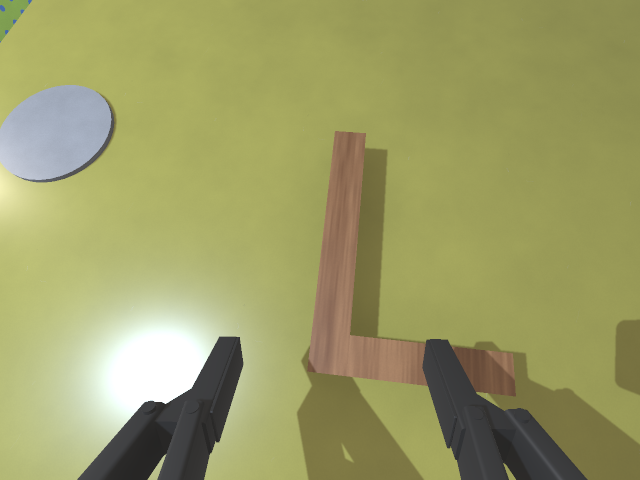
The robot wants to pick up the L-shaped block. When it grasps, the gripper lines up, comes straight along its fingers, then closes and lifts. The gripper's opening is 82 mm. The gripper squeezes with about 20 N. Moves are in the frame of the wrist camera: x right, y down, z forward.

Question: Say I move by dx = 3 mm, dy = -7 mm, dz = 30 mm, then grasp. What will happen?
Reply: It slips out as the fingers close.
